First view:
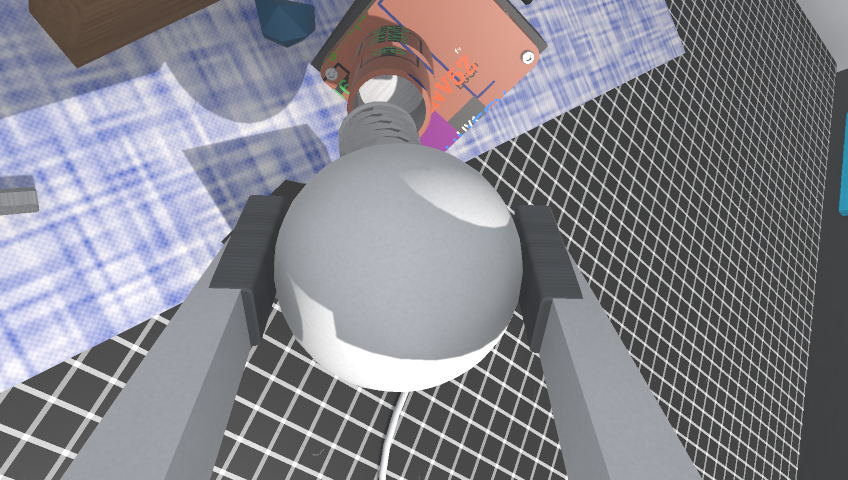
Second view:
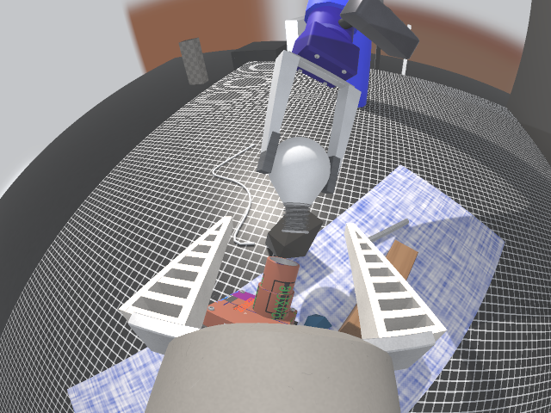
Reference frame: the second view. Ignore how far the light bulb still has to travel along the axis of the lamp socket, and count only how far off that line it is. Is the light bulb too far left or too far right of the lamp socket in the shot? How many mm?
Right, 3.6 mm

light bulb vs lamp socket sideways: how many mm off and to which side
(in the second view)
3.6 mm, right

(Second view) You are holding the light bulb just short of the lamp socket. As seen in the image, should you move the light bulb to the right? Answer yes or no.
No

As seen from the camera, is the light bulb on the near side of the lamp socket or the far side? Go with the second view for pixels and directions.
near

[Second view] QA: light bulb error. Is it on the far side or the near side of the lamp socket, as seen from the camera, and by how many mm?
Near side, 1.4 mm

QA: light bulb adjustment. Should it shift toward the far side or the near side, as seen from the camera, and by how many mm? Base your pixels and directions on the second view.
Far side, 1.4 mm

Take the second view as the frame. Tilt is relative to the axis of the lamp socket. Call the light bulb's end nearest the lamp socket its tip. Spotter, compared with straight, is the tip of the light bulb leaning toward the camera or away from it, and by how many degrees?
Toward the camera, 2°

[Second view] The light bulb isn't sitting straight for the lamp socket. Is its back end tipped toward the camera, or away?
Away

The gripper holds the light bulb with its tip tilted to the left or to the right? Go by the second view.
The tip is tilted to the right.

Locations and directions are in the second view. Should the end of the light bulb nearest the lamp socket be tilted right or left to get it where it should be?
left
